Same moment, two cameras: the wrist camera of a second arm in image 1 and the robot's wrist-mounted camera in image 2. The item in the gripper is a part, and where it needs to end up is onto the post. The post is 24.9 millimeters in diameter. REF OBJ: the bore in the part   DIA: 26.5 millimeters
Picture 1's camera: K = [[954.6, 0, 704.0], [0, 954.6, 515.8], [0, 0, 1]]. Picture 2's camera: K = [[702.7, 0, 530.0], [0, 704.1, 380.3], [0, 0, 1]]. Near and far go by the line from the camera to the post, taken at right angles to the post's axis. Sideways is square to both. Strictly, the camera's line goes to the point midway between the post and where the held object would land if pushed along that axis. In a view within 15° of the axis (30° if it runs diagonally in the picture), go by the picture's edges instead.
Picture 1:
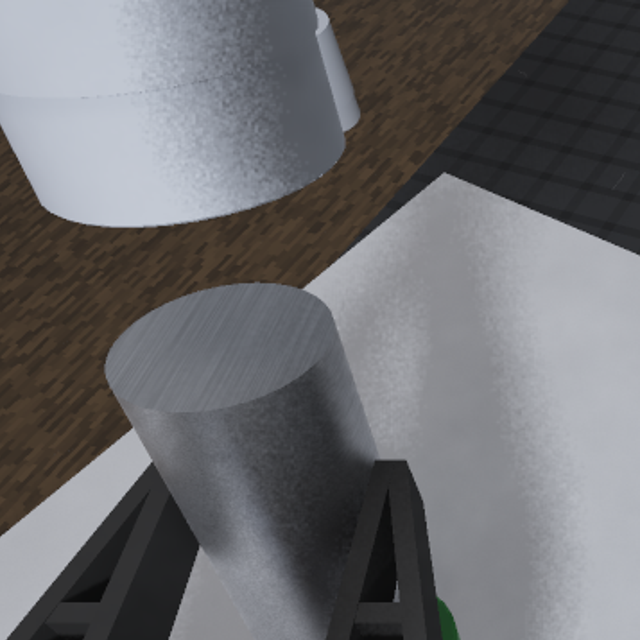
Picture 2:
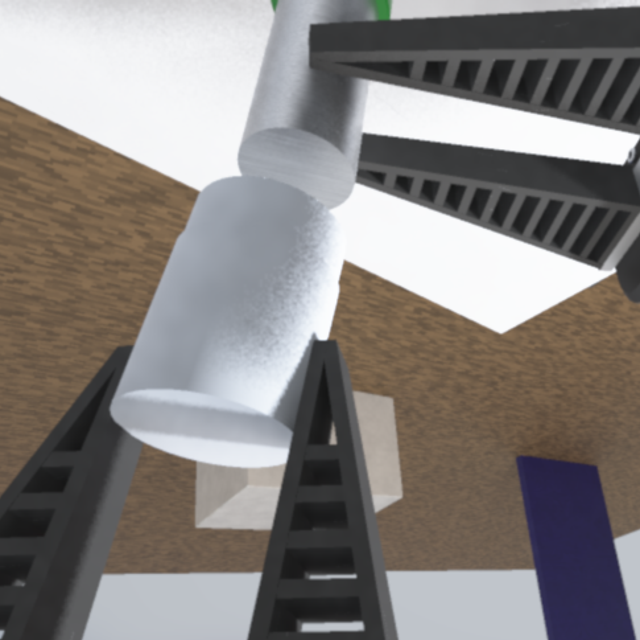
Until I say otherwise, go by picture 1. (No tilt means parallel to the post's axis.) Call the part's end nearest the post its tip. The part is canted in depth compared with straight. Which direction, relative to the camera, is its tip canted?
Toward the camera

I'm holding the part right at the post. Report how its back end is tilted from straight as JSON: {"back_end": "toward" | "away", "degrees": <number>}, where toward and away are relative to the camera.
{"back_end": "away", "degrees": 4.4}

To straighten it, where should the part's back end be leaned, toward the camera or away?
It should be leaned toward the camera.

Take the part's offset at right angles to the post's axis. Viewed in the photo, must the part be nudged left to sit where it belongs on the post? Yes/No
Yes
